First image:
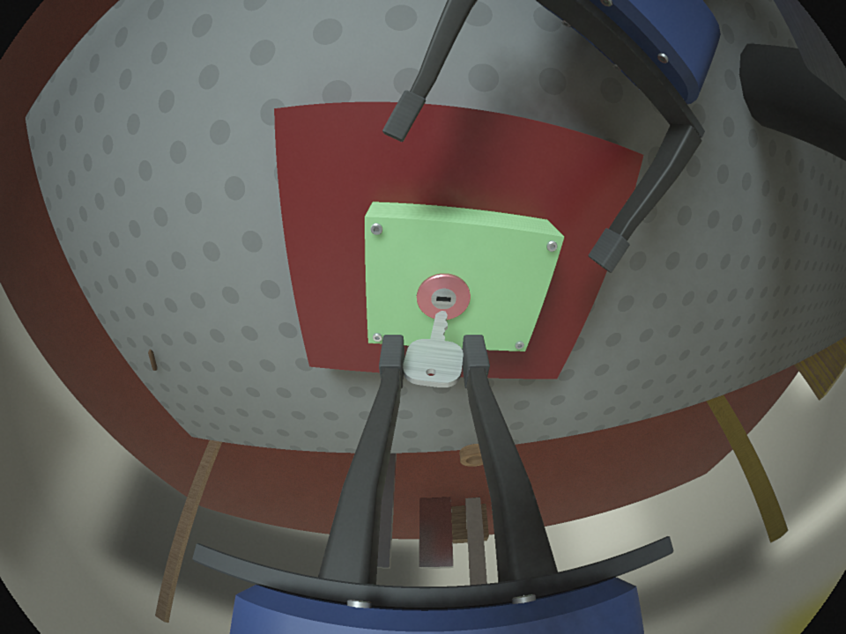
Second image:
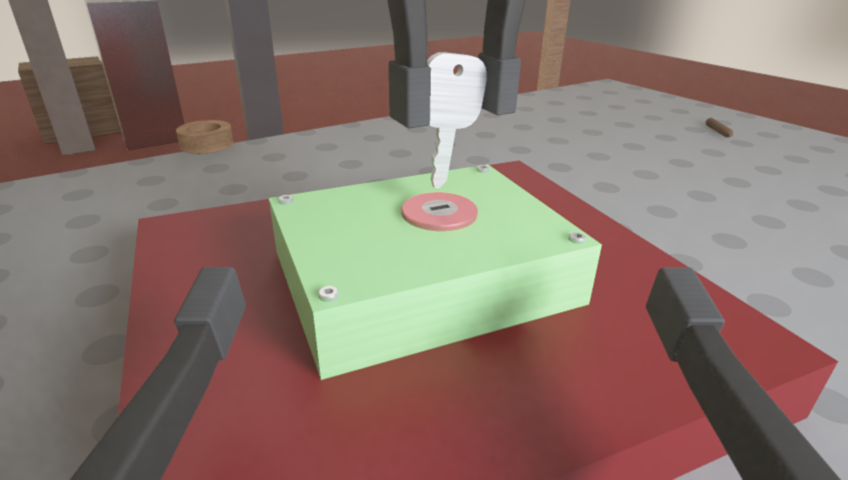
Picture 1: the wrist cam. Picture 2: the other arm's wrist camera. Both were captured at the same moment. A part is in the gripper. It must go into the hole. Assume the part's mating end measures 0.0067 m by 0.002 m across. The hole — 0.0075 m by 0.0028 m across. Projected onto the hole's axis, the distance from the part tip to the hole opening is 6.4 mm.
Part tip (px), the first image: (443, 312)
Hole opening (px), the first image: (443, 299)
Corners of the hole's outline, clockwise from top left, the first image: (436, 296), (451, 297), (450, 301), (436, 300)
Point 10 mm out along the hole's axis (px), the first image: (444, 310)
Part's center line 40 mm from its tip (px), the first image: (431, 373)
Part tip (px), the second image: (436, 187)
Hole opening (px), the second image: (439, 207)
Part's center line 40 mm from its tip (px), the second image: (455, 71)
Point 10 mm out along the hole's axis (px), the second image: (440, 181)
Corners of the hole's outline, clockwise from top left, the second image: (428, 207), (447, 204), (450, 207), (431, 210)
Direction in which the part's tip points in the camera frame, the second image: [-0.15, 0.90, 0.40]
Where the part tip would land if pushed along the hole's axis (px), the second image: (435, 203)
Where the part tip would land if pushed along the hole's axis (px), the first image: (442, 305)
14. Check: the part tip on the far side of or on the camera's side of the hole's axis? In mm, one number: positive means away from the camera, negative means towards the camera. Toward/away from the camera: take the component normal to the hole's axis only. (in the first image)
3.7
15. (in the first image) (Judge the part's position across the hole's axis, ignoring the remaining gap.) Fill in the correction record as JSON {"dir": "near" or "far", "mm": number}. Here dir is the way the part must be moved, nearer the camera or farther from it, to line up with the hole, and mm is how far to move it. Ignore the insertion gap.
{"dir": "near", "mm": 3.7}
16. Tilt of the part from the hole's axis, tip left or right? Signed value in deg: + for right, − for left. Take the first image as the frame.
10
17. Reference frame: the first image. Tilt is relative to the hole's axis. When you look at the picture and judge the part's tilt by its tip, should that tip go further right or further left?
The tip should go further left.
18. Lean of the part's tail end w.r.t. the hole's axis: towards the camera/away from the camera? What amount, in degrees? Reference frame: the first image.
0°
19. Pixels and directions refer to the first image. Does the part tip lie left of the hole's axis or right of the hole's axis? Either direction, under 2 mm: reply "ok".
ok
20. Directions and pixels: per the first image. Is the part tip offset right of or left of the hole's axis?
Left
